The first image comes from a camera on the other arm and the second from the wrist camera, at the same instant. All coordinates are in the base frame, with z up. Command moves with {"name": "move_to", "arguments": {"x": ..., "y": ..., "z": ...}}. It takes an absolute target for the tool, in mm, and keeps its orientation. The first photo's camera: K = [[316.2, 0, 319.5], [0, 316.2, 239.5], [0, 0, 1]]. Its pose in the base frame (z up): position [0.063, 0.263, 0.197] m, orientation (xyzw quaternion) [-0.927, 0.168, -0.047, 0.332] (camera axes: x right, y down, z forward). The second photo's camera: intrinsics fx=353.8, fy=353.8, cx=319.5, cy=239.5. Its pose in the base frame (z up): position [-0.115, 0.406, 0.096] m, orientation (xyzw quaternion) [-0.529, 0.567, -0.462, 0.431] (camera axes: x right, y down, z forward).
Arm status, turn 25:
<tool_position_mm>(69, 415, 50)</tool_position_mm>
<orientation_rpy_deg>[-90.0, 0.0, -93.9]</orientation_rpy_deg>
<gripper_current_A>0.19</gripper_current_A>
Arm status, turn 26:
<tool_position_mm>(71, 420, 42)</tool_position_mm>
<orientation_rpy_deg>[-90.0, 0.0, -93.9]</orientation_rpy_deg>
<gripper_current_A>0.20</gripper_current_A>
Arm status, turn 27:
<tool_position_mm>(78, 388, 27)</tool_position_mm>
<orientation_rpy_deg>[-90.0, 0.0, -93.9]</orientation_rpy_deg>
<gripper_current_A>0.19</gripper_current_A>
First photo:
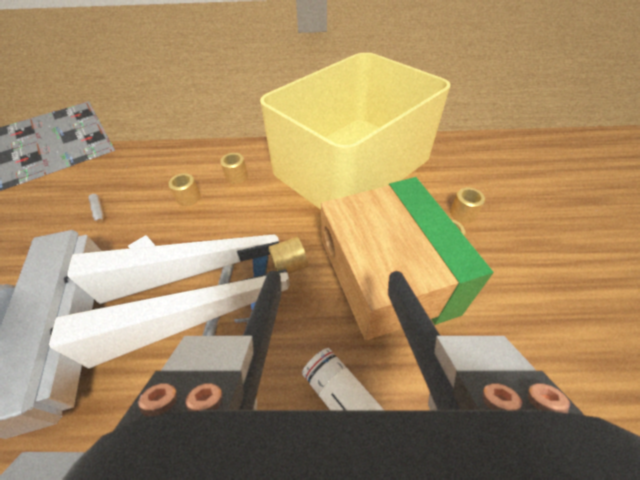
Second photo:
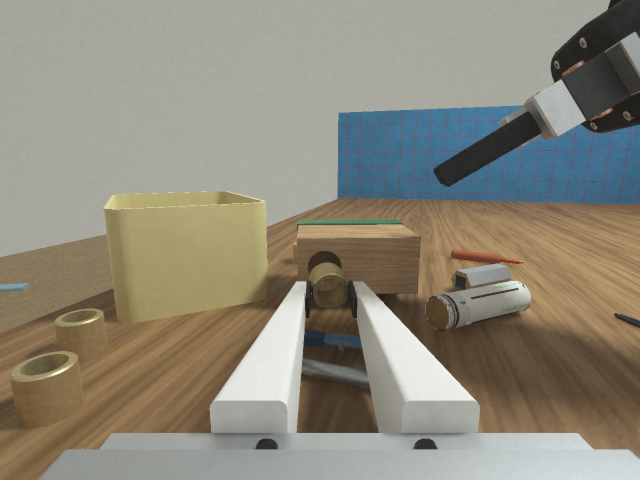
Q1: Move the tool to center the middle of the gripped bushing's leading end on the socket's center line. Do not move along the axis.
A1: {"name": "move_to", "arguments": {"x": 78, "y": 388, "z": 29}}
